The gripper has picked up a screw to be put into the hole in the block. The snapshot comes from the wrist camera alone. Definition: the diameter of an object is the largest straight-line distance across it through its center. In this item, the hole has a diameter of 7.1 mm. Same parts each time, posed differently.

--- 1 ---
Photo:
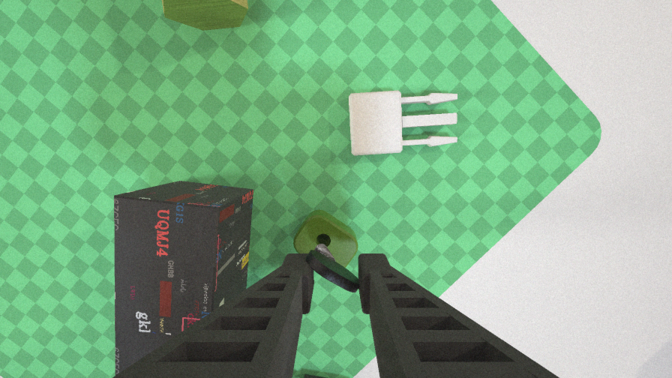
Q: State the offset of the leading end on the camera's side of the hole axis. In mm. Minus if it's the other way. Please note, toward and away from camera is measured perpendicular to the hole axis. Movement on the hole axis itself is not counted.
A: -1.2
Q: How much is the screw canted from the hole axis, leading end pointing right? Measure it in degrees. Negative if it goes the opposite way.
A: -14
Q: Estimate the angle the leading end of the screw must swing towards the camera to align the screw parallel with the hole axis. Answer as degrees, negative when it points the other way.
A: 4
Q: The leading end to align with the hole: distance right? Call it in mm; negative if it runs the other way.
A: 0.6
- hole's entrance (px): (323, 240)

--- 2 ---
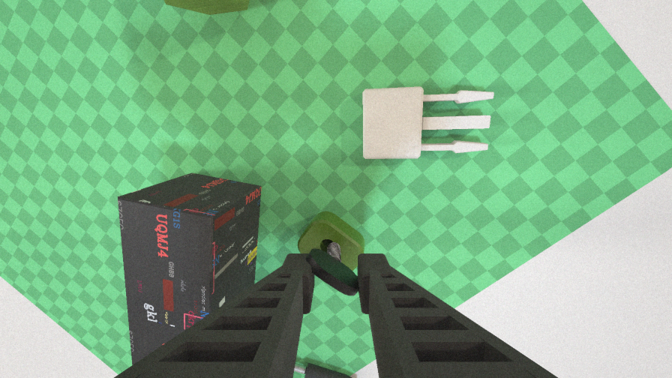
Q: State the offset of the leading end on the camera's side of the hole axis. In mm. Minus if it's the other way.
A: 1.4
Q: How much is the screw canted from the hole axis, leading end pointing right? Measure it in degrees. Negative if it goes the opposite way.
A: -6
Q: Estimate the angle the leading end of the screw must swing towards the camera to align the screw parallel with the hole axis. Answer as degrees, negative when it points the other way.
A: 9
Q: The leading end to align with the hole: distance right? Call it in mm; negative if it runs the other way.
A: -3.1
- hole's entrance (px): (327, 246)

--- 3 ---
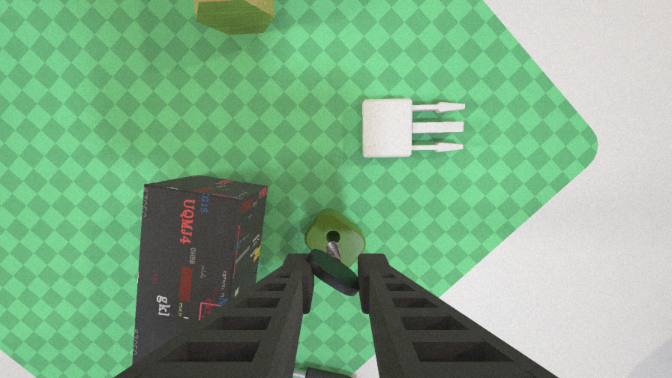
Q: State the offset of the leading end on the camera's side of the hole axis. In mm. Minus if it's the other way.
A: 0.1
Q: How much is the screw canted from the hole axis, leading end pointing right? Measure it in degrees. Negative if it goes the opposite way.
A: -2
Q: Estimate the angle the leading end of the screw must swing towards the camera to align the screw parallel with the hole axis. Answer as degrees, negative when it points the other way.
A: -2
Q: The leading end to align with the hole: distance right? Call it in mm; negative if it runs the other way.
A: 0.1
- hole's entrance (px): (333, 237)

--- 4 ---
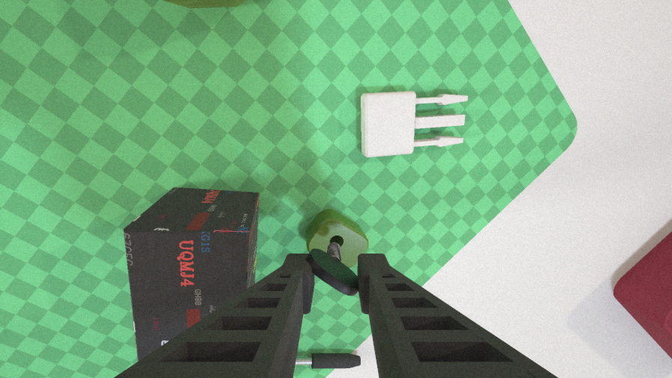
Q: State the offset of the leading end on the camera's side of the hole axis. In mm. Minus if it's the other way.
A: 3.3
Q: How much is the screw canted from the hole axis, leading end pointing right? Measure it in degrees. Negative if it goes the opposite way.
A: 7
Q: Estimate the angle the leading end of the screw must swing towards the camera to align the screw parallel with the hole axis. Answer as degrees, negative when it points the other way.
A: 12
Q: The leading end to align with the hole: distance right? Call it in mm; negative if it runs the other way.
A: 2.1
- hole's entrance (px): (336, 241)

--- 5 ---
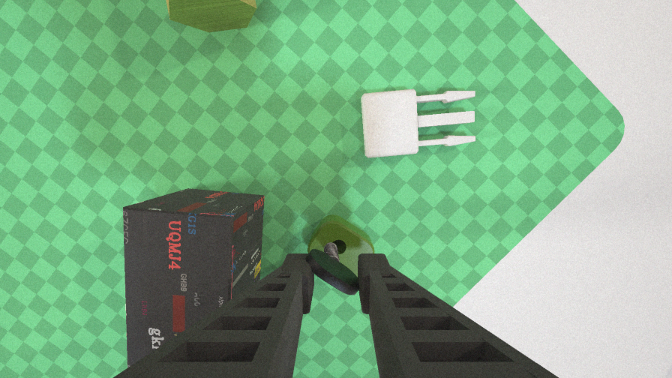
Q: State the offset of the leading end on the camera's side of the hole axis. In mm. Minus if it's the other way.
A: 0.5
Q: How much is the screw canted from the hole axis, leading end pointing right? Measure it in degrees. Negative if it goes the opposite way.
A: -4
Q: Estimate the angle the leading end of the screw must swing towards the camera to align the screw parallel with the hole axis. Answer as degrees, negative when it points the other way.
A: 0
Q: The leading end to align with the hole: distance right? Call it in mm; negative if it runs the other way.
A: 3.7
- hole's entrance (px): (338, 247)

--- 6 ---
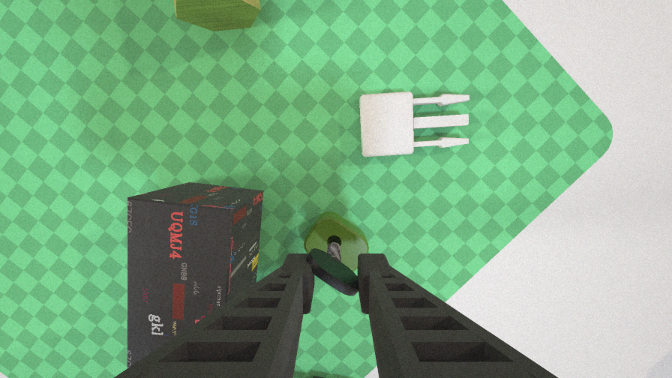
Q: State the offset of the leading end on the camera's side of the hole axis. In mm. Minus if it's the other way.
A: 0.0
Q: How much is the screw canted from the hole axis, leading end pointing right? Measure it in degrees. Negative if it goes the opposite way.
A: 0
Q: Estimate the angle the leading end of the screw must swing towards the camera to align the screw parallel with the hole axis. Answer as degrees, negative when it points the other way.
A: 0
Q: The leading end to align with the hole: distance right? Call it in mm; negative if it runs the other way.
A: 0.0
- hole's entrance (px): (334, 242)

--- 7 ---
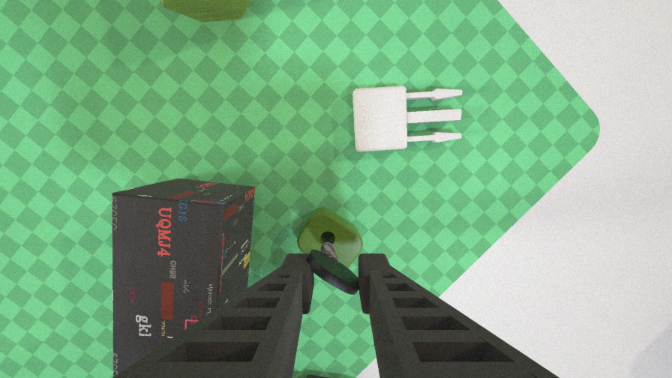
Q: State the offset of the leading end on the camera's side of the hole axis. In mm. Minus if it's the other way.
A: -2.2
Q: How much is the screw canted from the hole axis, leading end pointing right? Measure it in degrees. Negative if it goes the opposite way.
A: -6
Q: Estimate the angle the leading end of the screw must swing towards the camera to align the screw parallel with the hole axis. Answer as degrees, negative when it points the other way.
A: 0
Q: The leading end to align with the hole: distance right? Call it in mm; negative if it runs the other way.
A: 0.4
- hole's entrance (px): (327, 238)

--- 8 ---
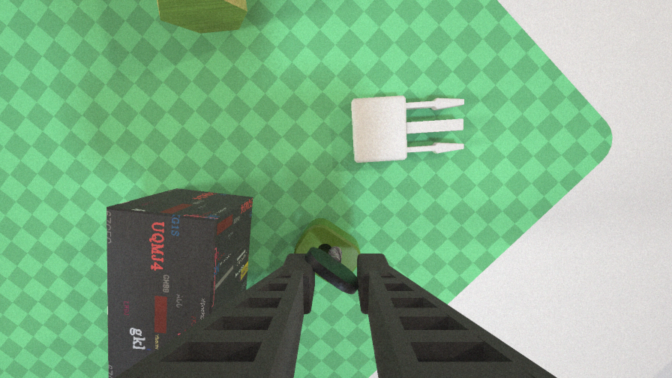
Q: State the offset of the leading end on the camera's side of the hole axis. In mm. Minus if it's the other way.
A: 0.8
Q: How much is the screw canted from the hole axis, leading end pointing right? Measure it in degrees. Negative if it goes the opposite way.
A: 3
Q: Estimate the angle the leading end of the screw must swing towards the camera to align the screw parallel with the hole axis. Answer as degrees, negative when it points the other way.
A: 6
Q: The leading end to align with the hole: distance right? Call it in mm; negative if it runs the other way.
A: -4.8
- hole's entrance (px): (325, 250)
